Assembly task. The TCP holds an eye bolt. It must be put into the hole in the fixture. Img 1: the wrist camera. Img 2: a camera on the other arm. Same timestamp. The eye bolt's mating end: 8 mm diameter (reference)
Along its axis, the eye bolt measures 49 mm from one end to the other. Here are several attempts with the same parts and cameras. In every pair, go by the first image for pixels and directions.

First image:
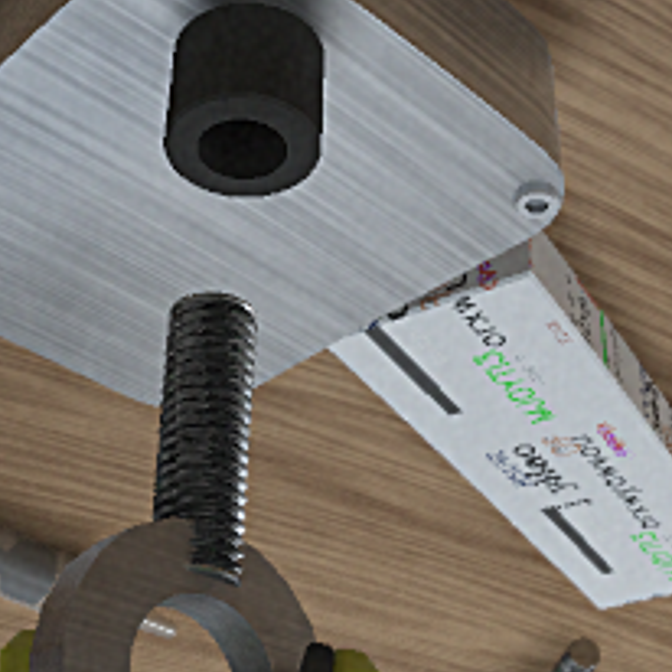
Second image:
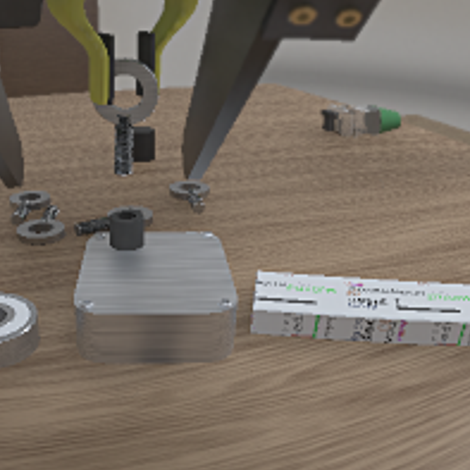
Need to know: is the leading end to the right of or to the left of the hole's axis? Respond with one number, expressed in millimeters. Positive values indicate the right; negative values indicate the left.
-1.5

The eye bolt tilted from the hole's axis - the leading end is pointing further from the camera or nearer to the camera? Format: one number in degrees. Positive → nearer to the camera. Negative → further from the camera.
5.2

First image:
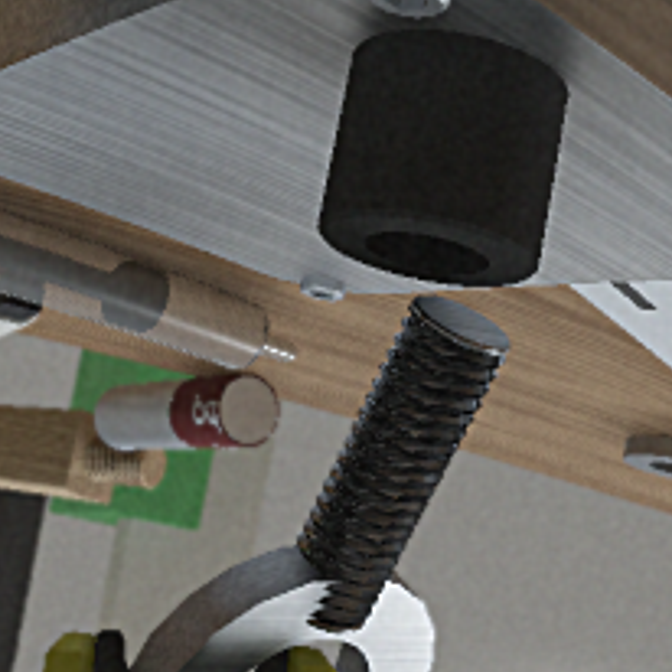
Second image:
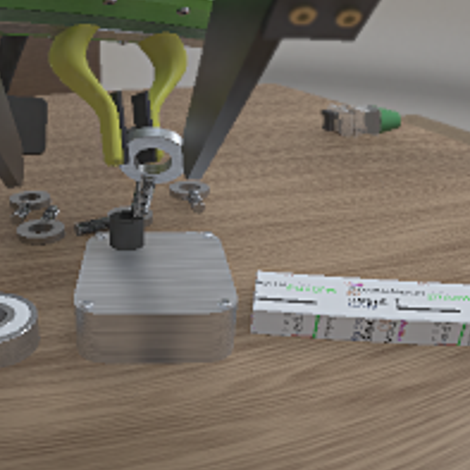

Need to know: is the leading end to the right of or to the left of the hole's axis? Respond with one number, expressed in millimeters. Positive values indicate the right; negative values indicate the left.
3.4

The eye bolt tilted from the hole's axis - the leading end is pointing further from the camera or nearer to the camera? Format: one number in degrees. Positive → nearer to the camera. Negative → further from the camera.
31.3

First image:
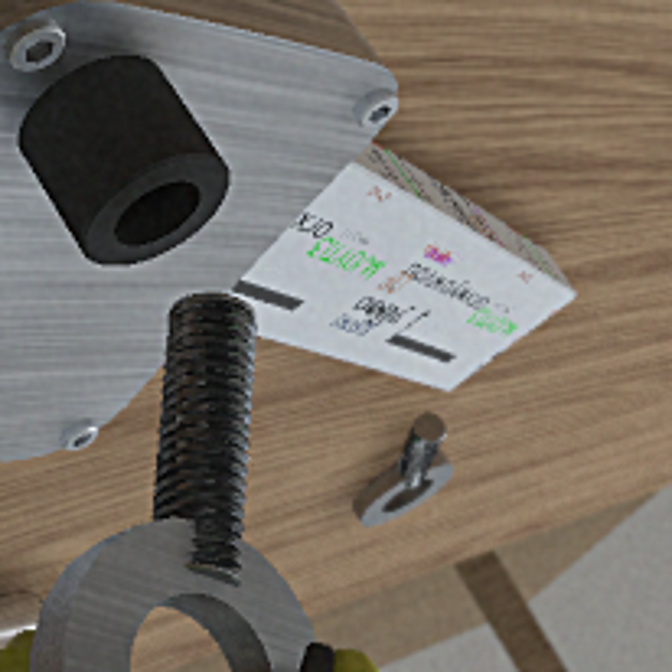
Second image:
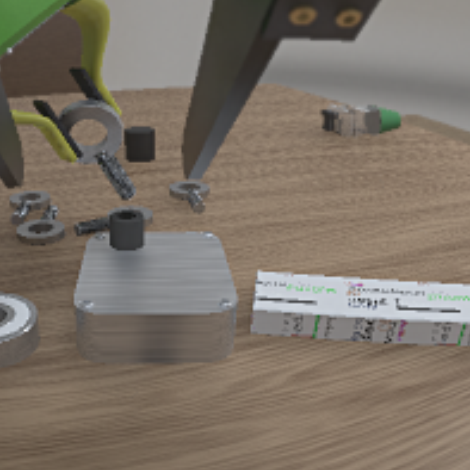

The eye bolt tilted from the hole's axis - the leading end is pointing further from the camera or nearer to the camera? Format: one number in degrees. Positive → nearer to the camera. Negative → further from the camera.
-11.6

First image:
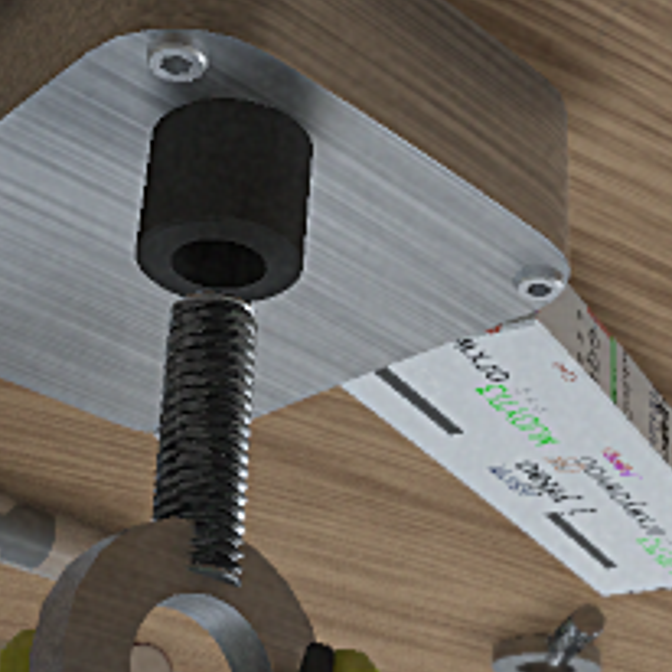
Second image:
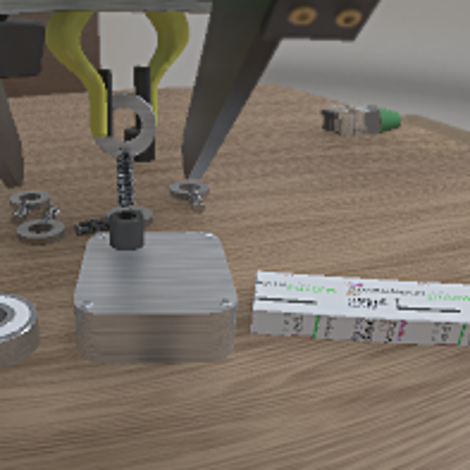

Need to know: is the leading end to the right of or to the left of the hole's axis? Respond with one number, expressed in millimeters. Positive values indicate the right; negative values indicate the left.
0.0

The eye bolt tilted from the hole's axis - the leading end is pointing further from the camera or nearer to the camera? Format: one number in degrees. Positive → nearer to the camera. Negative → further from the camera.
-2.1

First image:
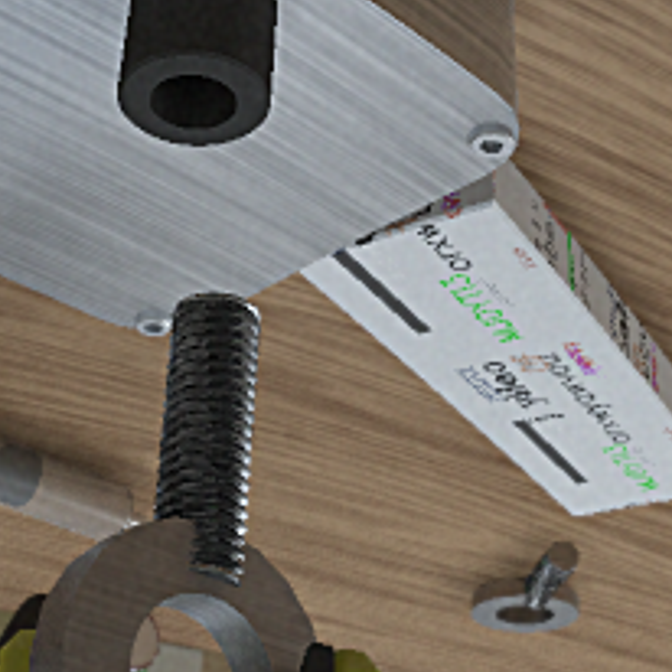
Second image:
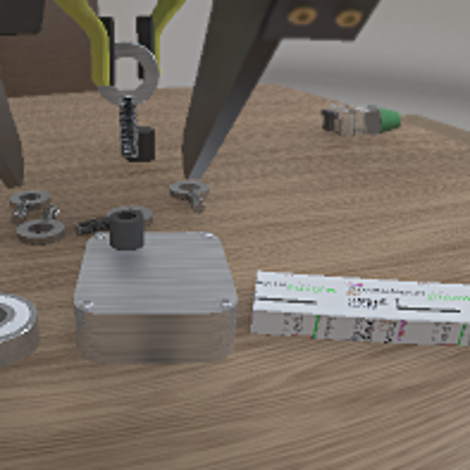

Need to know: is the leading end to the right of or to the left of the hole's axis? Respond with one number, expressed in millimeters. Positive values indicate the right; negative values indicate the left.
4.0

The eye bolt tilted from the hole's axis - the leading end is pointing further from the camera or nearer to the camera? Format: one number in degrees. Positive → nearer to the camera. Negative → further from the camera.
0.0

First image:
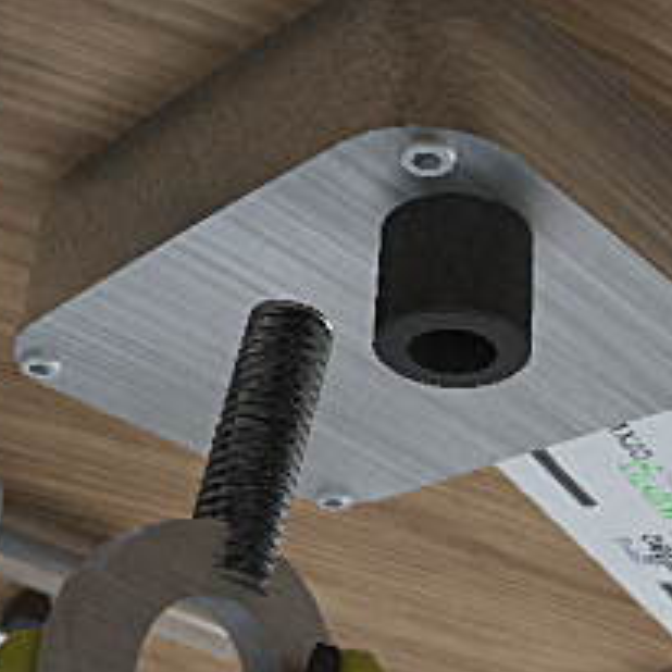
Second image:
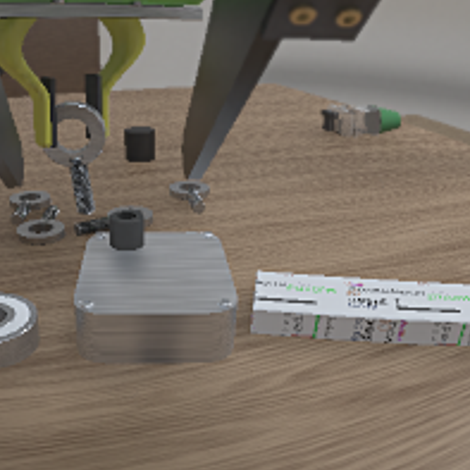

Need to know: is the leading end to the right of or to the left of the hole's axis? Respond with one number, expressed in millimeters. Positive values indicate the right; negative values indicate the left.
-14.7

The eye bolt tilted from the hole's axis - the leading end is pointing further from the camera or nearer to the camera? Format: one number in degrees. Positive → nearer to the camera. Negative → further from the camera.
-0.3
